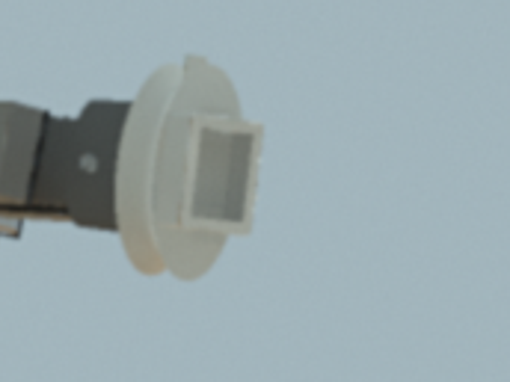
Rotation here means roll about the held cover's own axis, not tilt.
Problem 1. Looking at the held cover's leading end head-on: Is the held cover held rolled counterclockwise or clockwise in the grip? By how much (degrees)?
counterclockwise, 7 deg
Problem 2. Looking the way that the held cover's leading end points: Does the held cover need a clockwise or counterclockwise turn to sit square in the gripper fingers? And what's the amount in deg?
counterclockwise, 7 deg
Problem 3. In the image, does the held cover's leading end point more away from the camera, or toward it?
toward
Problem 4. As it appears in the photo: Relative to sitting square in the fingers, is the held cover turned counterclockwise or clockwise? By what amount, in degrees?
counterclockwise, 7 deg
